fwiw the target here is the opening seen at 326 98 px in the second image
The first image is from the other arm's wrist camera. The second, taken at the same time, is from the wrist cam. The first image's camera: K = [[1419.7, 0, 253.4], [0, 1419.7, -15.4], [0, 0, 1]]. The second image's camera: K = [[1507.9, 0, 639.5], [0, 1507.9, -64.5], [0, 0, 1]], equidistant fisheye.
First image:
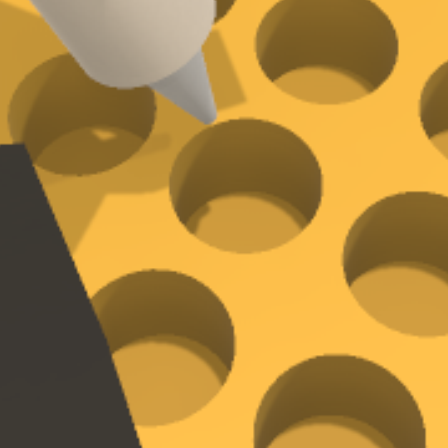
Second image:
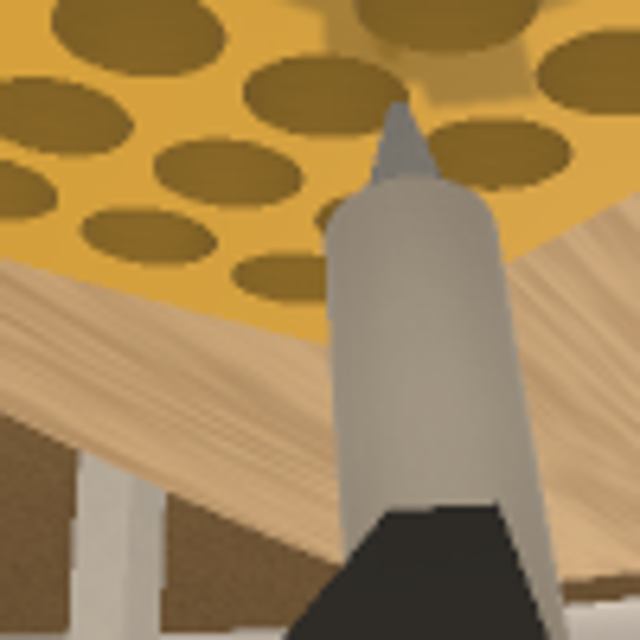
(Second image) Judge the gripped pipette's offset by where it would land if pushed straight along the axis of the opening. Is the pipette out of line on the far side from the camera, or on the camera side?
On the camera side, 3.7 mm.
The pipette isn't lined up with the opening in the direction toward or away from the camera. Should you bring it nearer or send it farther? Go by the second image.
Farther
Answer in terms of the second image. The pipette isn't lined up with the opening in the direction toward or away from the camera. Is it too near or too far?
Too near
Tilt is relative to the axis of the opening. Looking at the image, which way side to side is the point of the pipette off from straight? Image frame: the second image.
Left
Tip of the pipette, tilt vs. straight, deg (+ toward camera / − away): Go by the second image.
-20°
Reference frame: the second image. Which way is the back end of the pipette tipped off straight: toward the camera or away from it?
The back end is tipped toward the camera.
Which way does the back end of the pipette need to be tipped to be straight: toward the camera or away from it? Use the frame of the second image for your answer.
The back end needs to be tipped away from the camera.
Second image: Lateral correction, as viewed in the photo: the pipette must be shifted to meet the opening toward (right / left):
Left
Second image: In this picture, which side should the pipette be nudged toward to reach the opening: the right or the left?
It should be nudged toward the left.
